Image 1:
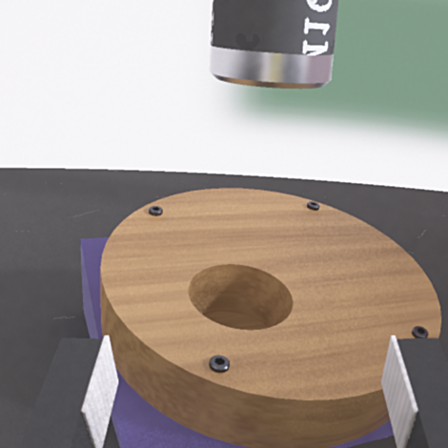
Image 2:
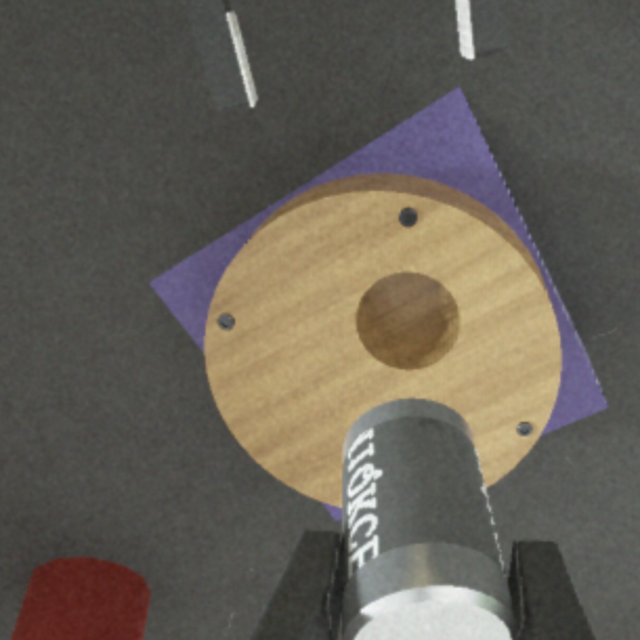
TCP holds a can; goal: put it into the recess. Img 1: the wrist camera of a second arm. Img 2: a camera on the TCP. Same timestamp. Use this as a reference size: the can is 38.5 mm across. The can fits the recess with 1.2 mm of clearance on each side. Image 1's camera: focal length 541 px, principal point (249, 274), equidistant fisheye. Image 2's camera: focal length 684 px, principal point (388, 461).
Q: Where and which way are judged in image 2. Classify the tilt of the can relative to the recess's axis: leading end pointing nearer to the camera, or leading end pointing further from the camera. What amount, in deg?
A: 5 deg nearer

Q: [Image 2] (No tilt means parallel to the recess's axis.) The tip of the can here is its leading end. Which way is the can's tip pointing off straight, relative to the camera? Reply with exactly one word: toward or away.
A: toward

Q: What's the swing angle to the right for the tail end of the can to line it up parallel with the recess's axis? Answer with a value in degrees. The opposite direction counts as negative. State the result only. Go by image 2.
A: -7

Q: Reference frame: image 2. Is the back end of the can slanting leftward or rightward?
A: It slants rightward.

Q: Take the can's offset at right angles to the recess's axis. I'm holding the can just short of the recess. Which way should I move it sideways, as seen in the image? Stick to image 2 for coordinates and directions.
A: Left.

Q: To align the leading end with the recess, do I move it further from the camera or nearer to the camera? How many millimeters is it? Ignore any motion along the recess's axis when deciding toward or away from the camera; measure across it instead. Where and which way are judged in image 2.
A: 2.8 mm nearer

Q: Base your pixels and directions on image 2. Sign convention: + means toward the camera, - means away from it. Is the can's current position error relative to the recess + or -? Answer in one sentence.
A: The error is -.
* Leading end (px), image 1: (269, 79)
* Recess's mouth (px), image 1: (241, 294)
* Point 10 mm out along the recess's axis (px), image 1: (245, 273)
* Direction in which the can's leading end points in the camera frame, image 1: [-0.06, 0.88, 0.47]
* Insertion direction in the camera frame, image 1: [-0.16, 0.81, 0.57]
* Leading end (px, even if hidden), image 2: (408, 447)
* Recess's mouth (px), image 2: (407, 323)
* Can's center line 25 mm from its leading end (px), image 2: (415, 507)
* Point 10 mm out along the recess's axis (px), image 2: (406, 333)
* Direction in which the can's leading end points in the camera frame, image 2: [-0.05, -0.65, 0.76]
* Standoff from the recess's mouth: 82.5 mm
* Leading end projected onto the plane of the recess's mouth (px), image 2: (418, 330)
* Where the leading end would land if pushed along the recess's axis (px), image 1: (231, 287)

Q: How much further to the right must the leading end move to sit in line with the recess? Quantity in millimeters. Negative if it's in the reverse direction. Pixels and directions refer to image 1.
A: 4.0

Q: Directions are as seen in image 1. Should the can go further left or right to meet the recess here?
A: right

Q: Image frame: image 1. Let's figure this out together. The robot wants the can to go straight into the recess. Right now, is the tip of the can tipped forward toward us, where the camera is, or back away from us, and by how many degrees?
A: Forward toward us, 6 degrees.

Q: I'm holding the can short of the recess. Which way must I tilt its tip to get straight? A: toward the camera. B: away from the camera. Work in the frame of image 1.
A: B

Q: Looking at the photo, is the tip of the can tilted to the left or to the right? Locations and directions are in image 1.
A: To the right.

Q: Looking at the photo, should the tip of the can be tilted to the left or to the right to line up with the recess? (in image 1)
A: To the left.
